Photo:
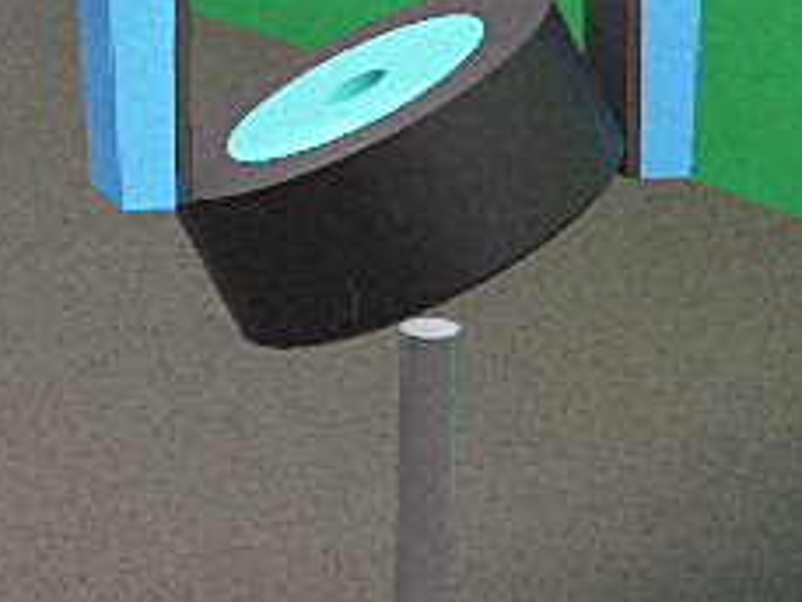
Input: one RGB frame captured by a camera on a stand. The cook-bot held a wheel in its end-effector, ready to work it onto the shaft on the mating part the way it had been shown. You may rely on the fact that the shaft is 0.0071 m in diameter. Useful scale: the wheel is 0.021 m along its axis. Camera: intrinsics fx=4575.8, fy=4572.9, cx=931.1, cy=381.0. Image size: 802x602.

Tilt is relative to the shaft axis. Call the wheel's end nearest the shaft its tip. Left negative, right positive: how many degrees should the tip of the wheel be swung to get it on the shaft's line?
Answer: -27.6°
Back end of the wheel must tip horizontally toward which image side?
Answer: Right
